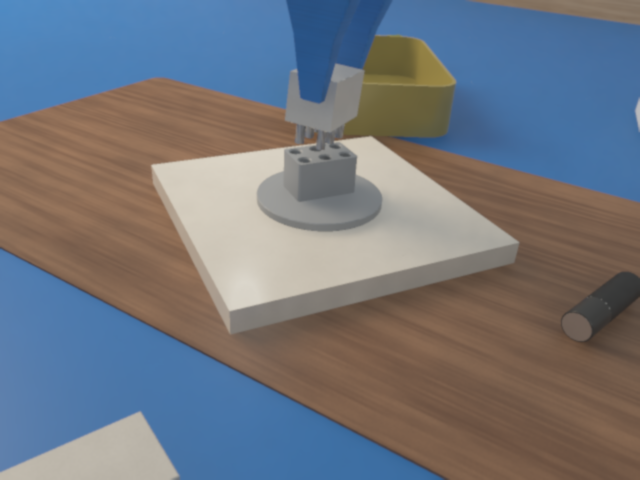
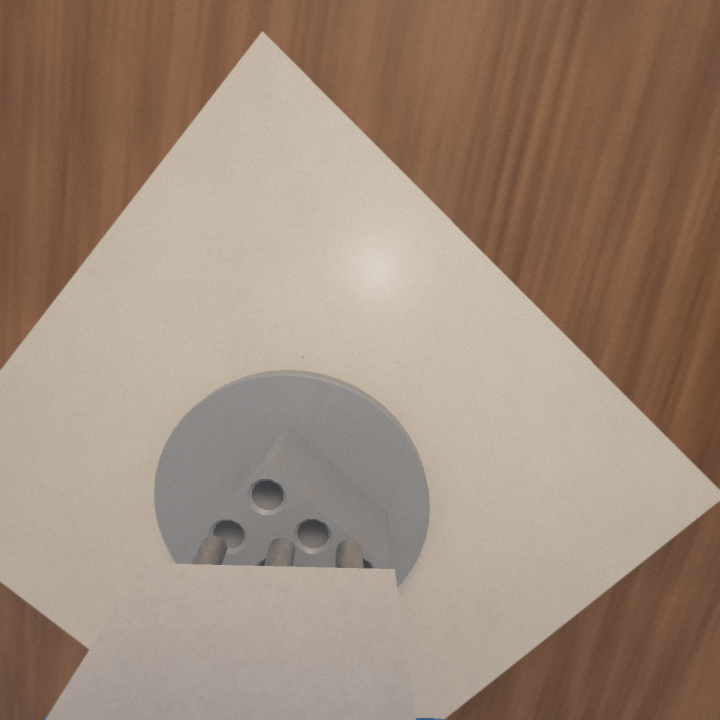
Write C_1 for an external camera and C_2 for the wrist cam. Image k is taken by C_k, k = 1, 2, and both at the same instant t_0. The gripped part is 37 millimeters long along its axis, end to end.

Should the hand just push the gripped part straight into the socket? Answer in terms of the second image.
Not yet. Tilt the gripped part's rear end 4.6° left and 2.3° towards the camera, pivoting on its leading end. Turn it 40.3° clockwise, as seen from its rear end. Shift the gripped part 0.08 cm right and 0.08 cm away from the camera. Then guide it straight in.
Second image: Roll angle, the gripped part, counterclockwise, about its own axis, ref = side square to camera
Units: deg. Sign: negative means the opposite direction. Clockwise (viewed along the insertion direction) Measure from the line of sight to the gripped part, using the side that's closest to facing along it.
8.9
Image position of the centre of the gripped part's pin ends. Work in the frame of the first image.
(319,139)
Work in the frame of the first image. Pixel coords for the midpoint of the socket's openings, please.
(320,152)
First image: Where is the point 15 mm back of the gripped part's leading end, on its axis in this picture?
(323,112)
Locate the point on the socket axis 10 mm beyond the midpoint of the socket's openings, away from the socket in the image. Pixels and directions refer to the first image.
(321,135)
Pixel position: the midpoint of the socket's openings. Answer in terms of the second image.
(292,555)
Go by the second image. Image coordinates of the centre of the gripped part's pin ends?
(281,577)
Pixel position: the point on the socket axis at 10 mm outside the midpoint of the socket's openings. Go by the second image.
(281,591)
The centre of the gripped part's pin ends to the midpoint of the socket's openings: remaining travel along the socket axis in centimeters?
0.75 cm
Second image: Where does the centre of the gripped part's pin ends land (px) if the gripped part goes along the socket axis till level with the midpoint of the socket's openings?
(289,551)
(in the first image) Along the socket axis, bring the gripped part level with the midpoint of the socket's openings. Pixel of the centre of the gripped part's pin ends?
(318,152)
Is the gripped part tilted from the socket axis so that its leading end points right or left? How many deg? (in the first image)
Left, 4.6°
